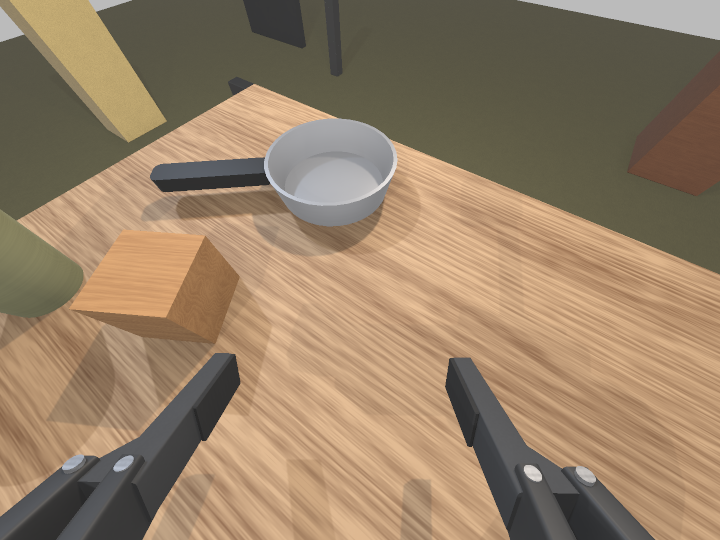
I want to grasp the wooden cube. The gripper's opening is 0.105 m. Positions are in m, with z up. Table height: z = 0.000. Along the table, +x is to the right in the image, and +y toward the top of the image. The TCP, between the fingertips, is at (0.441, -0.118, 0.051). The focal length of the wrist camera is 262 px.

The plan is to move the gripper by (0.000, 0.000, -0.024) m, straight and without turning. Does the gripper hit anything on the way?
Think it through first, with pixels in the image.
Path of the gripper's tip: (342, 370) to (344, 377)
Height above the table: 0.051 m to 0.027 m
Nothing is in the way.
Answer: No.

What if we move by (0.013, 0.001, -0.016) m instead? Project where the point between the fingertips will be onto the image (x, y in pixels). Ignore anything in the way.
(366, 374)

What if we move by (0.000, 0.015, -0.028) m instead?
(345, 353)

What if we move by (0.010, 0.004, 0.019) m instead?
(362, 353)

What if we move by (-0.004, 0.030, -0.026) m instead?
(340, 327)

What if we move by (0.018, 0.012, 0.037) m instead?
(381, 324)

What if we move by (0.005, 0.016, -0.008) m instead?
(353, 342)

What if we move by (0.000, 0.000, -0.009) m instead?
(343, 373)
